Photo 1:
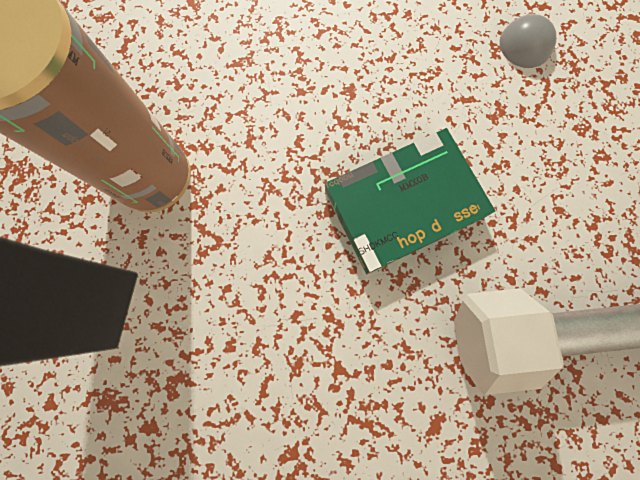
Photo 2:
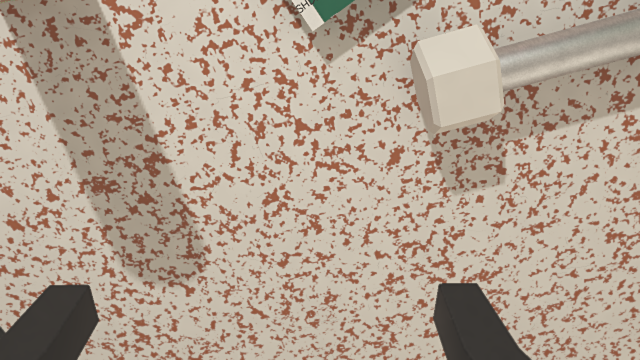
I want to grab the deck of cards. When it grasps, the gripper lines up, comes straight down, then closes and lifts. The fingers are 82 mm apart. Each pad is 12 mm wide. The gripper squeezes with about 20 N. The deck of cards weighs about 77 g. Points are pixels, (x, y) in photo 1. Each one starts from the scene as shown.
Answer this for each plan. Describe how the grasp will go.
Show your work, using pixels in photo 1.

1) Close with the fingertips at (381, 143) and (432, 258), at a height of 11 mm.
Way in: clear.
The fingers overlap it by 6 mm from their tips.
Width at the pads: 62 mm
Once gripped, the pads press on it about 5° from head-on.
Weight: about 77 g
Center of mass: (406, 200), 1 mm horizontally from the middle of where it's gripped
The pads can hold that.
Answer: It's held firmly, and lifts cleanly.

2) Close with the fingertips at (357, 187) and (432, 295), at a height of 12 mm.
Way in: a finger hits the deck of cards at (350, 189).
Answer: A finger hits the deck of cards on the way in.

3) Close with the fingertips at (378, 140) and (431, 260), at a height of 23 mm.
Way in: clear.
Between the pads: nothing. They close 5 mm short of it.
Answer: The fingers miss it, and close on air.

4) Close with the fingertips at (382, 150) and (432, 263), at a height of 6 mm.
Way in: clear.
The fingers overlap it by 11 mm from their tips.
Width at the pads: 62 mm
Once gripped, the pads press on it about 5° from head-on.
Weight: about 77 g
Center of mass: (406, 200), 0 mm horizontally from the middle of where it's gripped
The pads can hold that.
Answer: It's held firmly, and lifts cleanly.

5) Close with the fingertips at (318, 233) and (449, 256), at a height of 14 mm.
Way in: clear.
The fingers overlap it by 3 mm from their tips.
They meet a corner or a slope.
That's too steep for friction to hold.
Answer: It slips out as the fingers close.
